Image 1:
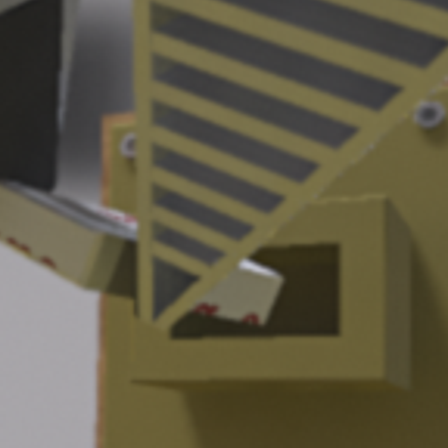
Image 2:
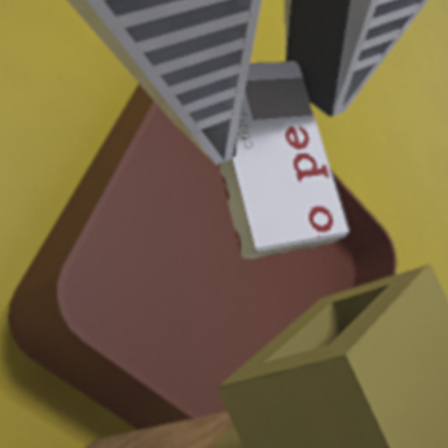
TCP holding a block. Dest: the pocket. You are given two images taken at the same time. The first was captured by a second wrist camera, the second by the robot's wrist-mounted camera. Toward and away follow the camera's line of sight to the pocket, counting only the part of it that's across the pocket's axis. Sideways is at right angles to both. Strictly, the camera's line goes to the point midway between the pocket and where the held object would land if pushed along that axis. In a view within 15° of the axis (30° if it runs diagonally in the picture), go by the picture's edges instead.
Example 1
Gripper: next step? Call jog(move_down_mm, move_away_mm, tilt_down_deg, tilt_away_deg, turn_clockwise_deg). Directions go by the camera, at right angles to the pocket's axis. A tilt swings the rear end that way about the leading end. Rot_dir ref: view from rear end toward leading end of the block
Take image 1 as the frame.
jog(0.1, 0.0, -8, -15, -27)
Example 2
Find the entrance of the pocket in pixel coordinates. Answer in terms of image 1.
(252, 292)
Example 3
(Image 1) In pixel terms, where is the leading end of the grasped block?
(222, 276)
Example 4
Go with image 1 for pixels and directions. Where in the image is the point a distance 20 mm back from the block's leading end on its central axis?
(133, 254)
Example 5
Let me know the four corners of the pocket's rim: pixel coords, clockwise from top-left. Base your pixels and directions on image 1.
(170, 251), (340, 241), (340, 336), (168, 339)
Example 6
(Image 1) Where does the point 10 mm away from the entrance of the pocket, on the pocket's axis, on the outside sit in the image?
(233, 282)
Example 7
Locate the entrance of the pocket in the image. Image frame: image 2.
(330, 320)
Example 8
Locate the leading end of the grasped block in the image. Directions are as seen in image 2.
(296, 247)
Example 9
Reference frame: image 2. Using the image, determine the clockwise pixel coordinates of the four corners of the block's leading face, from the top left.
(247, 259), (258, 251), (344, 235), (330, 243)
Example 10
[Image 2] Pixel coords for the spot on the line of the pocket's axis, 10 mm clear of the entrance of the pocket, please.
(308, 272)
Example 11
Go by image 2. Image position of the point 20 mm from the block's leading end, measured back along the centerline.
(270, 150)
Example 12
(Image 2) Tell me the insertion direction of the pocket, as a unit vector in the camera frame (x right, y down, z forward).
[0.43, 0.90, -0.03]
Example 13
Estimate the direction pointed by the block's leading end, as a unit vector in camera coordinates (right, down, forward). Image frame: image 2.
[0.25, 0.93, -0.27]
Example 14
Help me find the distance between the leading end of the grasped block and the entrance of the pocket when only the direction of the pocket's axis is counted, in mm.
15
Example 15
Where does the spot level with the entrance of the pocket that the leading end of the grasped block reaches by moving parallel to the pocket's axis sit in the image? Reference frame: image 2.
(331, 320)
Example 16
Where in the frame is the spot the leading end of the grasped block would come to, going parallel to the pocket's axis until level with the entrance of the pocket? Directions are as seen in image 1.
(252, 291)
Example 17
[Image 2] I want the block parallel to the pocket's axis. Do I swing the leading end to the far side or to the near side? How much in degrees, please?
14.5° to the far side
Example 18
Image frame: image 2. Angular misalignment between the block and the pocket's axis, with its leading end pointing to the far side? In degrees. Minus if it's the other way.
-14.5
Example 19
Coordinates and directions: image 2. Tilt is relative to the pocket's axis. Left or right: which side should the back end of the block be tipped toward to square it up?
Left
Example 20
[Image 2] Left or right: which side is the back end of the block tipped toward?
Right
